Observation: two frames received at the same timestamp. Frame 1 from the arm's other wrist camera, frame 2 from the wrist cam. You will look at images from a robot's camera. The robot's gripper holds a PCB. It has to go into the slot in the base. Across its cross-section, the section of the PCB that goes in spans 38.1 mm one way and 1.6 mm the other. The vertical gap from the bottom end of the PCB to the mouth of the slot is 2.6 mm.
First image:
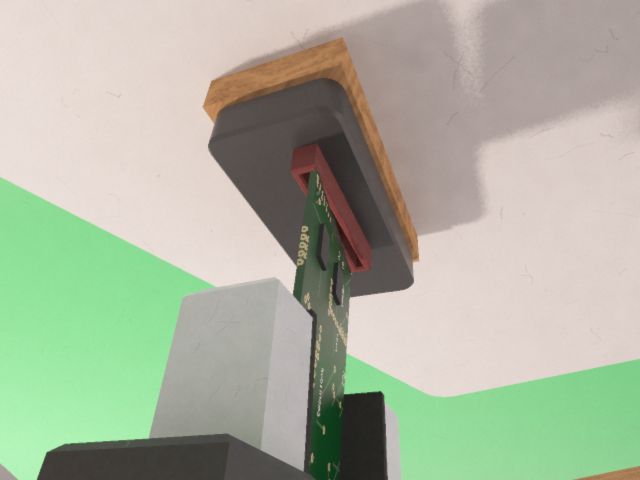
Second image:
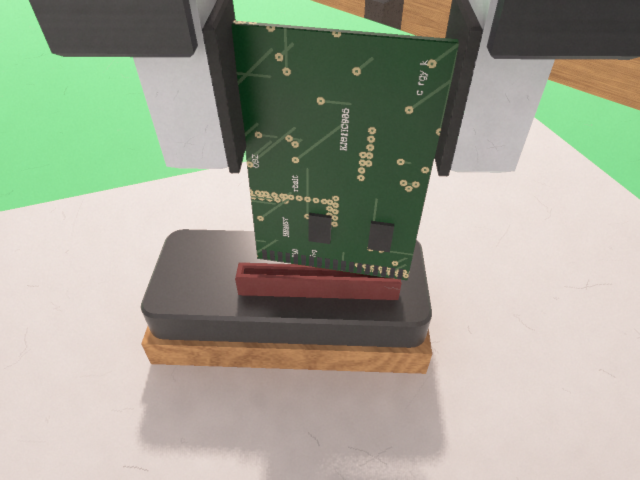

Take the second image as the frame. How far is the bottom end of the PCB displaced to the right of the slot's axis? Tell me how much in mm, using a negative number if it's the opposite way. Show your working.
Tip at x=331, y=267, slot at x=318, y=271
Gap along the axis ≈ 2.6 mm
Pushed straight in, it lands at x=331, y=274
Its miss has a component of 13.0 px to the right
Scale that way ≈ 3.9 px/mm
Offset = 13.0 / 3.9 = 3.3 mm
So: 3.3
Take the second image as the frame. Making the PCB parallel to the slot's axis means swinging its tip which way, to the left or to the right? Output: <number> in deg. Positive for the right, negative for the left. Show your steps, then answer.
Tip at x=331, y=267
50 mm back along its center line: x=340, y=77
If it were straight, that would be at x=336, y=80
The difference has a component of 4.4 px to the right
At about 5.64 px/mm, that's 4.4 / 5.64 = 0.8 mm
Its tail end leans asin(0.8 / 50) = 1° that way, so its tip points to the left
So: 1
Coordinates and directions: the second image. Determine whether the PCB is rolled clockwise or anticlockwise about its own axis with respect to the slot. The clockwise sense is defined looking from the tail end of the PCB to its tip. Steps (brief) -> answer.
Across its tip, its midline runs from x=258, y=257 to x=407, y=278
Matched to the slot, that would run from x=256, y=264 to x=407, y=270
So it's rolled about 8° clockwise
So: Clockwise
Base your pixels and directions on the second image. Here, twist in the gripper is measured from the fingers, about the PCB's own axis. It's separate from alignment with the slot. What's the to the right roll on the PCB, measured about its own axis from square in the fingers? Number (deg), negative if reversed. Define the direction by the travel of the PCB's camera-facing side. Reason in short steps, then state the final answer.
Across its tip, its midline runs from x=258, y=257 to x=407, y=278
Square in the fingers, that would run from x=256, y=264 to x=407, y=270
So it's rolled about 8° to the left
So: -8
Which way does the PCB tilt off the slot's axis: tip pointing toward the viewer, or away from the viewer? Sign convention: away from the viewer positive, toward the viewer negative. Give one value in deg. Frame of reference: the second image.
-1
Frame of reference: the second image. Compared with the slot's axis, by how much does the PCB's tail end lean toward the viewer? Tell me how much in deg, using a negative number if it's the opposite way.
-1
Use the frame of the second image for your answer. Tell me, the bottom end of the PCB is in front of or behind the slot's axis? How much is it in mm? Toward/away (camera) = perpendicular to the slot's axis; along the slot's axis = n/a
0.8 mm in front
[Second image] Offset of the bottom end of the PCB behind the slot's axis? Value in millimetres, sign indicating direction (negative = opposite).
-0.8
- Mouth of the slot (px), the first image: x=335, y=227
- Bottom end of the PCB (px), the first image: x=333, y=227
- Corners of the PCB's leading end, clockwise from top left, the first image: x=310, y=170, x=317, y=169, x=351, y=270, x=345, y=271
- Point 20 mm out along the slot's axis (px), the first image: x=332, y=298
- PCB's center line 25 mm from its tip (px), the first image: x=324, y=321
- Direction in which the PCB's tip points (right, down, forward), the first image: [0.09, -0.80, 0.60]
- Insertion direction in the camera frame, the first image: [0.06, -0.80, 0.59]
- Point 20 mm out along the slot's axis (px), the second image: x=318, y=214
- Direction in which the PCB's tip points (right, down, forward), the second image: [-0.02, 0.72, 0.70]
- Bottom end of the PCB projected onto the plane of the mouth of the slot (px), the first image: x=334, y=218
